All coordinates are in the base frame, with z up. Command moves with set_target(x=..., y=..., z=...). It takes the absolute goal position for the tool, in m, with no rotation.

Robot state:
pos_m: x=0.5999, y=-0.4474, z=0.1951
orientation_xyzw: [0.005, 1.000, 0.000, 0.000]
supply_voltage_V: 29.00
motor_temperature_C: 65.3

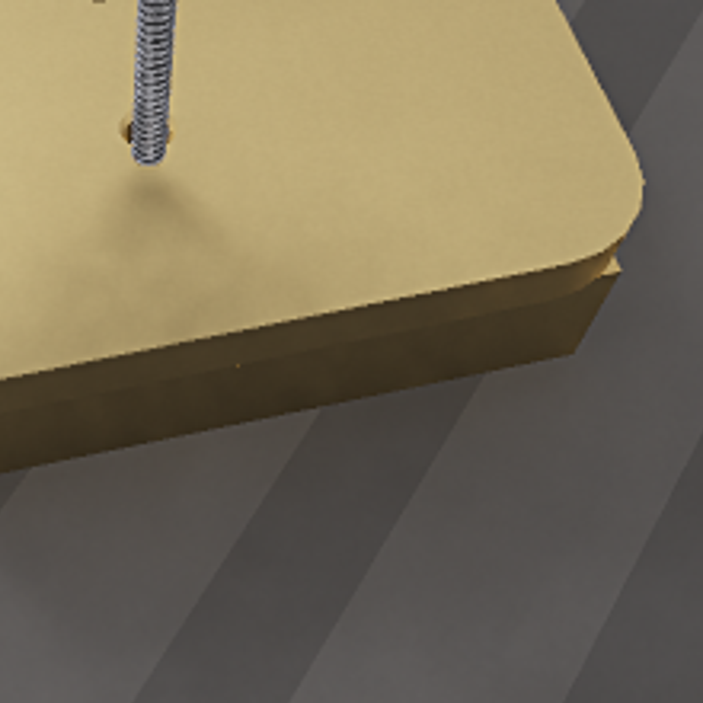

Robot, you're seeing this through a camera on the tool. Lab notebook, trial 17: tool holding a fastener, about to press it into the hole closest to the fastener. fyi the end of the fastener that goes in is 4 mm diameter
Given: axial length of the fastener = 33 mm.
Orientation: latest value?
[0.005, 1.000, 0.000, 0.000]
